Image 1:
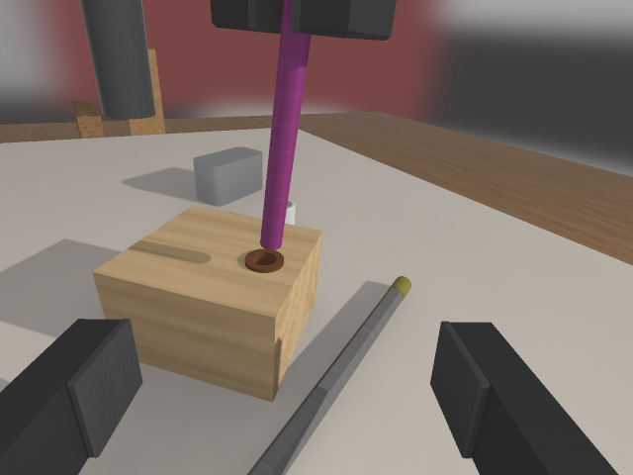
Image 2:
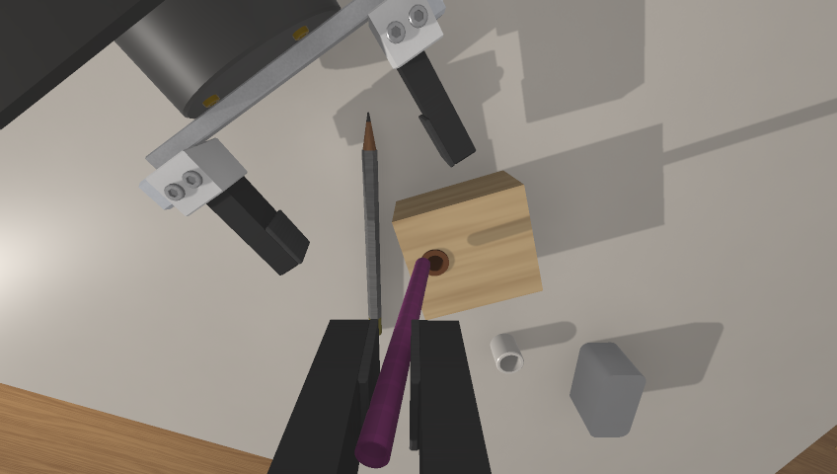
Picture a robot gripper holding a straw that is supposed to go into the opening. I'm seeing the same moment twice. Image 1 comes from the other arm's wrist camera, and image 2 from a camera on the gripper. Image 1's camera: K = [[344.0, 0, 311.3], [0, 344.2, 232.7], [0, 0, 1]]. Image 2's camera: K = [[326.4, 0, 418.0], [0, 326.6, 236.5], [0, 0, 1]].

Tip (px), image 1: (270, 243)
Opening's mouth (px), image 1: (264, 258)
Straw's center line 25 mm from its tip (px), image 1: (280, 162)
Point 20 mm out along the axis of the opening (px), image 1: (265, 200)
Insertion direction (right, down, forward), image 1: [-0.07, 0.88, 0.47]
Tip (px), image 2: (422, 264)
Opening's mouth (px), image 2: (434, 263)
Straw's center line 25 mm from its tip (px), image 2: (414, 294)
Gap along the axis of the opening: 9.4 mm
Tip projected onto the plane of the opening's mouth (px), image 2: (422, 254)
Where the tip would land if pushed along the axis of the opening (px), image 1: (270, 270)

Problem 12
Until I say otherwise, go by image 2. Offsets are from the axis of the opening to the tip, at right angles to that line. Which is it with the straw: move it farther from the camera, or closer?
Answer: Move it farther from the camera, 4.6 mm.

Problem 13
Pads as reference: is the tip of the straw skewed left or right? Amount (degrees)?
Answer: 8 degrees right

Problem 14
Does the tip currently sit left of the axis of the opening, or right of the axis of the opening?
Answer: Left

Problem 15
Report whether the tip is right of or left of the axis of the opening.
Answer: Left

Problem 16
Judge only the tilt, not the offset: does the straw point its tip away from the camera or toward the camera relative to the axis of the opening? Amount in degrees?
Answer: 3 degrees away

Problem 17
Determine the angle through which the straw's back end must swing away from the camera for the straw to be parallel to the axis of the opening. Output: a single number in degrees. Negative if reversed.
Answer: 3

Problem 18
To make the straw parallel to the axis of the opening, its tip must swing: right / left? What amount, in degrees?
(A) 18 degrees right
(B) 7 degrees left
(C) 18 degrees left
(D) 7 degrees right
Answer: B
